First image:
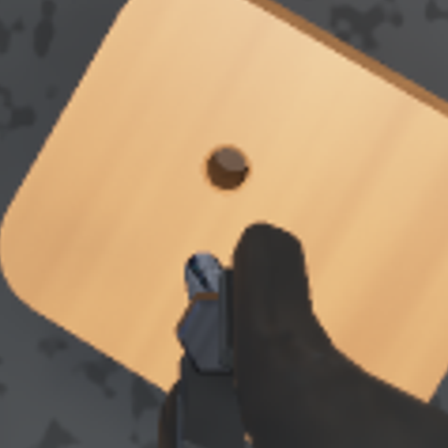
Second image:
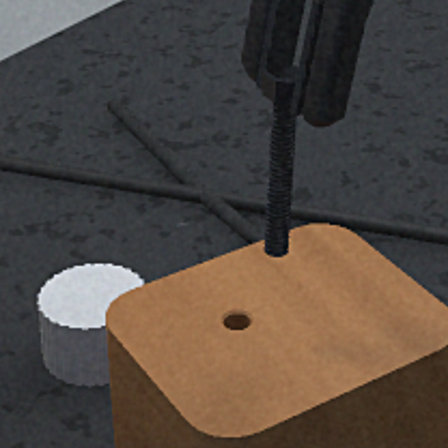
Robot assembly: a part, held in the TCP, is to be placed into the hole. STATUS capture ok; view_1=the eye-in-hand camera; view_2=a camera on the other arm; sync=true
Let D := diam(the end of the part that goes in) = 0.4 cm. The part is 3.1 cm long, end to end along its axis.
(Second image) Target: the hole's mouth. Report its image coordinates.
[237, 319]
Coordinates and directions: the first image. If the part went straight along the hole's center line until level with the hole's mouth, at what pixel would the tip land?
[212, 245]
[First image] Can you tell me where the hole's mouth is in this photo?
[226, 169]
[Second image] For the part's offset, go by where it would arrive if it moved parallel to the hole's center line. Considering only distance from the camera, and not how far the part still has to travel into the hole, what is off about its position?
It is too close to the camera
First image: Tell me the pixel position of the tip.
[203, 270]
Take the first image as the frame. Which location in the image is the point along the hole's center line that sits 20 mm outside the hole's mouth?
[216, 192]
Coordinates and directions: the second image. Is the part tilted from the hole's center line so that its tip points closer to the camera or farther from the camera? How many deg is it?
closer, 5 degrees
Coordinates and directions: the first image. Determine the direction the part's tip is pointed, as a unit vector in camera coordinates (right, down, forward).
[0.03, 0.00, 1.00]
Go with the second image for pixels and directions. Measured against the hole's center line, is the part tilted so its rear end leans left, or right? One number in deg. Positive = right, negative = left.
4
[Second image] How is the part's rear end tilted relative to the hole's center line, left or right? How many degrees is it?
right, 4 degrees
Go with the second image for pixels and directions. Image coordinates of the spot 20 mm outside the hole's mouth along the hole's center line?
[234, 217]
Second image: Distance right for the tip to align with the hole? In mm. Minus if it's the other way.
-6.5
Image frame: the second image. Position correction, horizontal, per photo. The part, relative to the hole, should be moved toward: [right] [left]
Left
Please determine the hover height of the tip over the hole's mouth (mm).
17.0 mm
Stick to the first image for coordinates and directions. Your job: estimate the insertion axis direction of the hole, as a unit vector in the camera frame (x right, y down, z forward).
[0.14, 0.02, 0.99]
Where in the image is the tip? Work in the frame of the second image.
[276, 251]
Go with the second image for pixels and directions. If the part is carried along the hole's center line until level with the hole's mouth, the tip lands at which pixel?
[277, 339]
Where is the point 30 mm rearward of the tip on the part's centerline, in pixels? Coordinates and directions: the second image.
[286, 75]
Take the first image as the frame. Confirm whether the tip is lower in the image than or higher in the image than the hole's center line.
lower
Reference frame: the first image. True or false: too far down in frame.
True
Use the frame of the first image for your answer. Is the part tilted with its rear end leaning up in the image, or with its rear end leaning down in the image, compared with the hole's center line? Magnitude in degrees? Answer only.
down, 1 degree
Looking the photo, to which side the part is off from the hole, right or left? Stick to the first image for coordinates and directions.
Left
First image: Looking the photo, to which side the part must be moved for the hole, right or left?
Right
